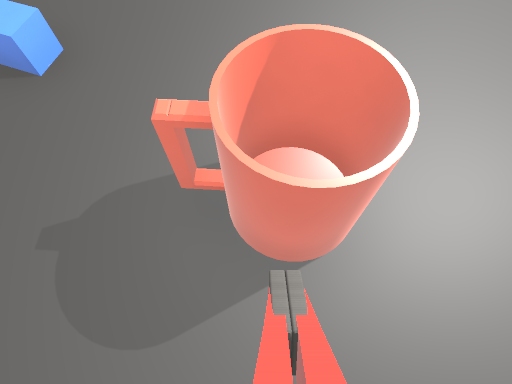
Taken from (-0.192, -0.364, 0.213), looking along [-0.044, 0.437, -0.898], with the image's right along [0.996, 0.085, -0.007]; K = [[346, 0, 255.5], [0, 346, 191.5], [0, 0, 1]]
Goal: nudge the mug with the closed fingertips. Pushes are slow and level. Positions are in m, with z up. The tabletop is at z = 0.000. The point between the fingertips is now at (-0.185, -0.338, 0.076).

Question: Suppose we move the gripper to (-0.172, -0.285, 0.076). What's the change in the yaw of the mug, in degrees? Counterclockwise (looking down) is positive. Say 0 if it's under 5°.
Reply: 12

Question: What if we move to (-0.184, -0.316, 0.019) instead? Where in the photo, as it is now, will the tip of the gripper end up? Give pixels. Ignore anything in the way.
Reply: (281, 268)

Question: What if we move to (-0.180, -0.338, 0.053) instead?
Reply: (290, 299)

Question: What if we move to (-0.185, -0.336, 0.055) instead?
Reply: (281, 291)

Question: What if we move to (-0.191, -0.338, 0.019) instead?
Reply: (264, 307)
